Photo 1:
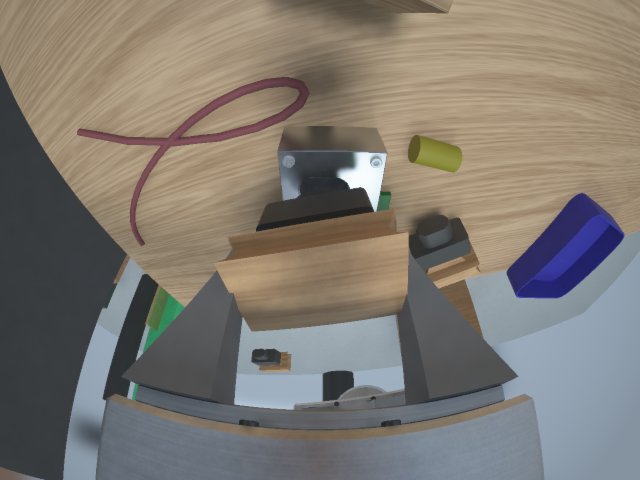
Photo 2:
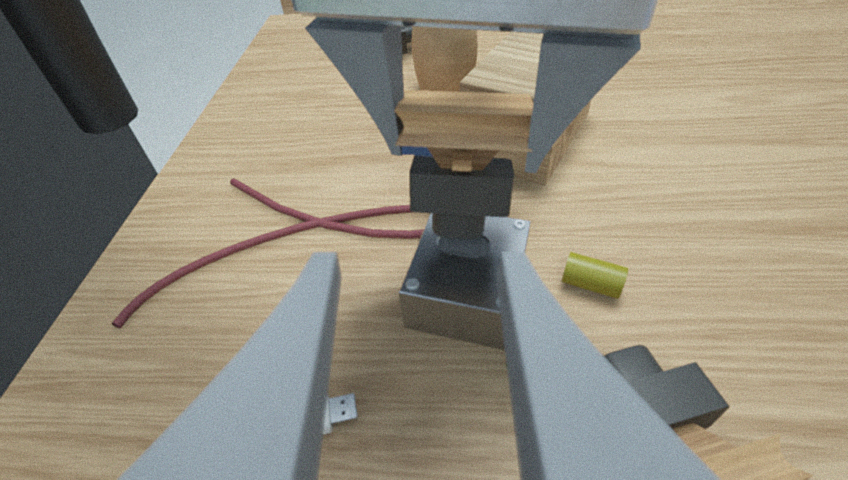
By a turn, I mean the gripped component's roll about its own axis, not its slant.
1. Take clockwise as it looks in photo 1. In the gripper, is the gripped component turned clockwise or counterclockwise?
counterclockwise

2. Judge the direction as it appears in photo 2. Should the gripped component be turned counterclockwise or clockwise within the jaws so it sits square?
clockwise

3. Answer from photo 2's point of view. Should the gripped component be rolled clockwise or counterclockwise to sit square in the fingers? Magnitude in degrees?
11 degrees clockwise

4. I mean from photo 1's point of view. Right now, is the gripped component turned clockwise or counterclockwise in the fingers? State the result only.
counterclockwise
